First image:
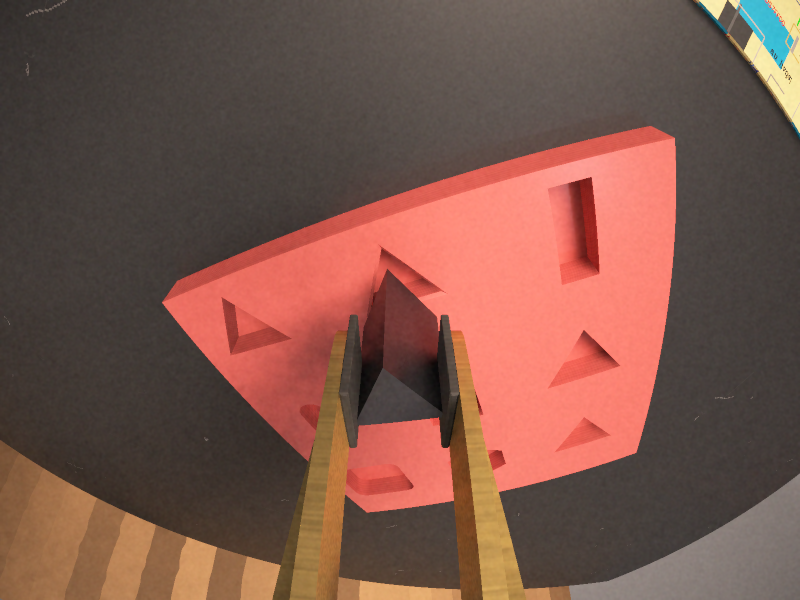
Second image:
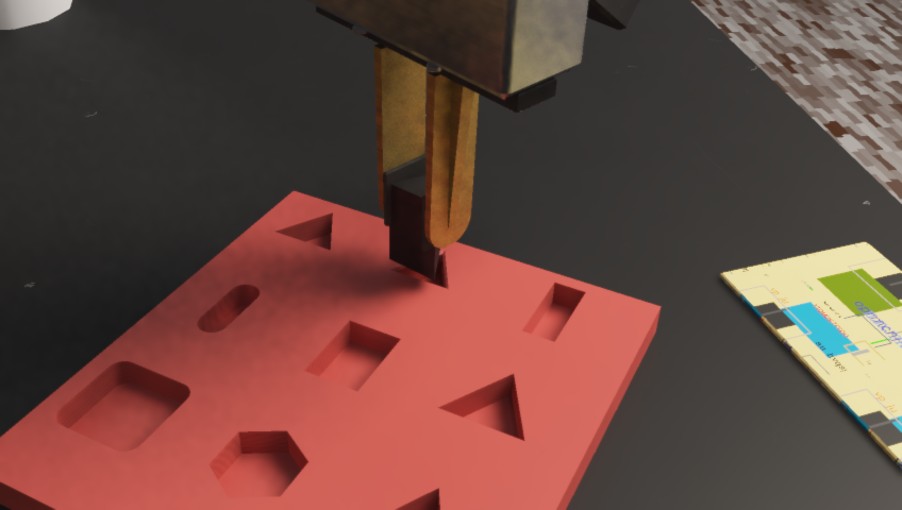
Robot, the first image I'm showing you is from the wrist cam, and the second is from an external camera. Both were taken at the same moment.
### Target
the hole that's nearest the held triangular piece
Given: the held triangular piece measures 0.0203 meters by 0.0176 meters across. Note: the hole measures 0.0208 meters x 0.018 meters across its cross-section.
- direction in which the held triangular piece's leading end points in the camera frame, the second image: [-0.03, 0.80, 0.59]
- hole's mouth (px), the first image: (397, 286)
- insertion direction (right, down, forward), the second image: [-0.03, 0.80, 0.59]
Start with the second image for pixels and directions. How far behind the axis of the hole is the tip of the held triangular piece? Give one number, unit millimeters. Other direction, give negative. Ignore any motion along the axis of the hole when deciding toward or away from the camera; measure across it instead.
-1.6
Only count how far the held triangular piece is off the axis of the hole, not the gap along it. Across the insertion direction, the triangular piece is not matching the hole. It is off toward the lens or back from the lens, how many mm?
Toward the lens, 1.6 mm.
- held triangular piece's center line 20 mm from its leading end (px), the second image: (422, 216)
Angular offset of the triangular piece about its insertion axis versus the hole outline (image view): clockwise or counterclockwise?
clockwise
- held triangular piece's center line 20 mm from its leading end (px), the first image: (395, 361)
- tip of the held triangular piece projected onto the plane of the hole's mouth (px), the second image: (421, 271)
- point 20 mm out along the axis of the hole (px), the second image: (428, 224)
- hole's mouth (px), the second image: (427, 269)
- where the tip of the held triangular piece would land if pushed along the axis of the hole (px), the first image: (396, 295)
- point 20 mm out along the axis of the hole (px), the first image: (397, 338)
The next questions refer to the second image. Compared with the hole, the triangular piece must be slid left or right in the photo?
Right
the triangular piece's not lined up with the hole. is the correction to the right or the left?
to the right
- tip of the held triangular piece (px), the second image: (421, 261)
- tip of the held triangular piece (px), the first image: (396, 305)
